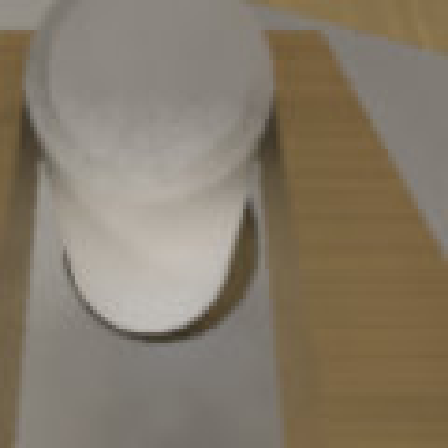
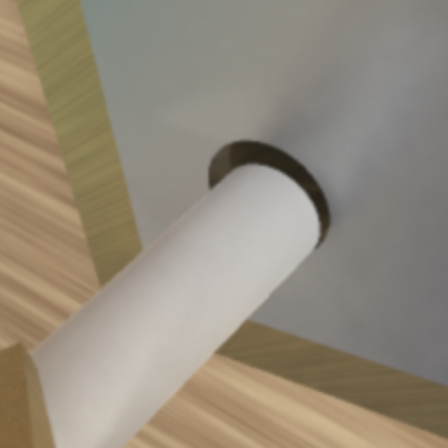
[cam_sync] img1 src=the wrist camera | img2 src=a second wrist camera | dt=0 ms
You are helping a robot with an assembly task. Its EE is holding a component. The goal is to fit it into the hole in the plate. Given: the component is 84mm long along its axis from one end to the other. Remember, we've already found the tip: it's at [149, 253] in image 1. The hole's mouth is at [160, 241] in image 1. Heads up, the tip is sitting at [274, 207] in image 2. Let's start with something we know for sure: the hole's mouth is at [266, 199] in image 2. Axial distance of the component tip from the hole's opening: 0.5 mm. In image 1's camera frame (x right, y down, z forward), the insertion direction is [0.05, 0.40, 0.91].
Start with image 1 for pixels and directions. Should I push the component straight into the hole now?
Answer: Not yet. Tilt the component's tail end 3° to the left, pivoting on its tip. Then push it straight in.
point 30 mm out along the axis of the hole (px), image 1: [150, 191]
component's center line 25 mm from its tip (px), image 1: [149, 214]
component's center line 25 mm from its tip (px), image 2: [194, 285]
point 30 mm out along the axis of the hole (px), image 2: [171, 299]
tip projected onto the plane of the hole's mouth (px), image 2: [276, 206]
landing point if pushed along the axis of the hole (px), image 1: [149, 253]
